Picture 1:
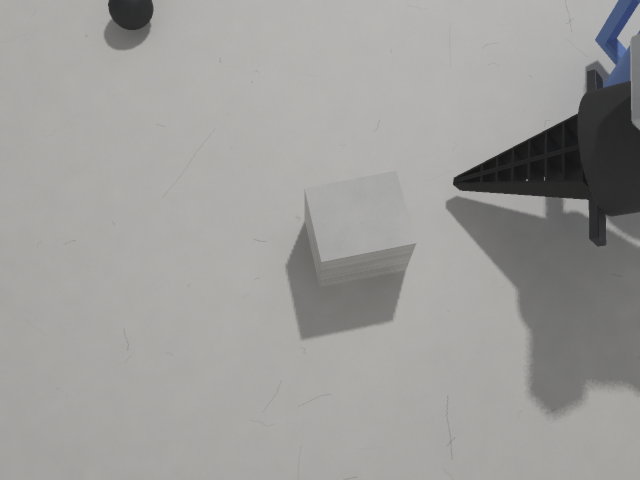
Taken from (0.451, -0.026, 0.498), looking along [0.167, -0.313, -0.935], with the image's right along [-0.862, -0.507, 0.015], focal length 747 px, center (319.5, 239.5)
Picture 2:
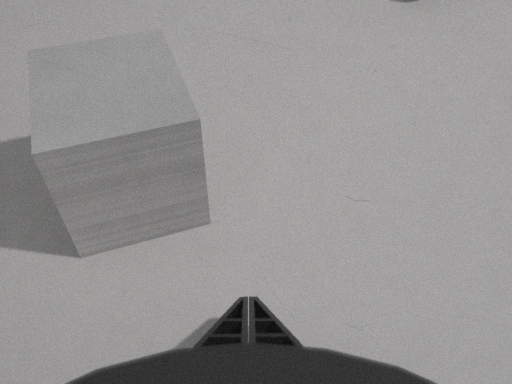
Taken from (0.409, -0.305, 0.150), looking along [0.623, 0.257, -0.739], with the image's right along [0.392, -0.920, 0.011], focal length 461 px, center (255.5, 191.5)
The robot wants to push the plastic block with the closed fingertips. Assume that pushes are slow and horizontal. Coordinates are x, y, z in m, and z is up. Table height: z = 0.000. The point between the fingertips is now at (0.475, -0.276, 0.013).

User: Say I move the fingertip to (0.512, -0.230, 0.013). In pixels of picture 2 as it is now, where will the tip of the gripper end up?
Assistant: (179, 193)

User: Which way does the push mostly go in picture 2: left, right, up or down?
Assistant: up

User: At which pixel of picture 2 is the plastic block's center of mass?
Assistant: (122, 140)

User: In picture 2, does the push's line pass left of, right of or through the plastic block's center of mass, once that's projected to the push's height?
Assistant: Right of it

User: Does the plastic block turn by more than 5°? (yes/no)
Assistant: yes

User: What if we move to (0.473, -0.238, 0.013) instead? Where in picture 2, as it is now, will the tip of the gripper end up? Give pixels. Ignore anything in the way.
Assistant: (145, 277)

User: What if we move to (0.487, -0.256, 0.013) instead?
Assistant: (210, 263)

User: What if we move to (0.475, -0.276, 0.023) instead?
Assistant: (248, 296)

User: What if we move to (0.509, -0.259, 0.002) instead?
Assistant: (244, 238)
